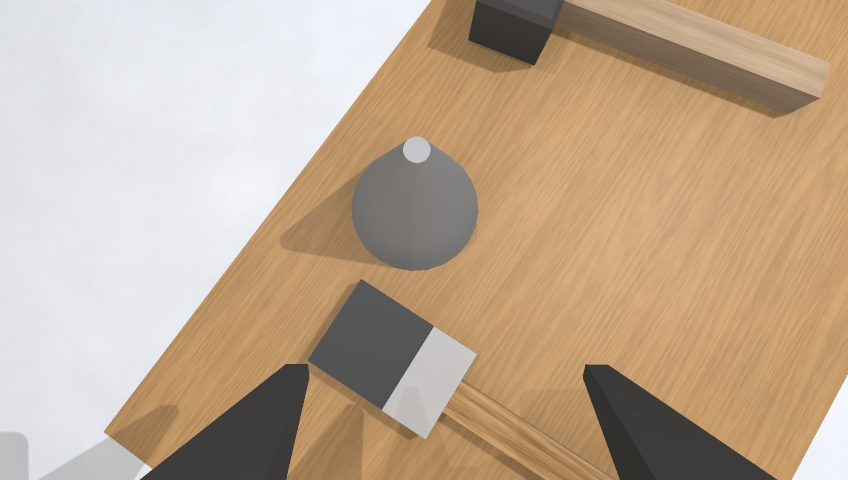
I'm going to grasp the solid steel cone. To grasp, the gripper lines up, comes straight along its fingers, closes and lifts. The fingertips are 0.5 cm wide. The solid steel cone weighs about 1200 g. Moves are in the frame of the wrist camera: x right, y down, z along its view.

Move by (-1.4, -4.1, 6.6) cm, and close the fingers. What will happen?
The fingers miss it, and close on air.
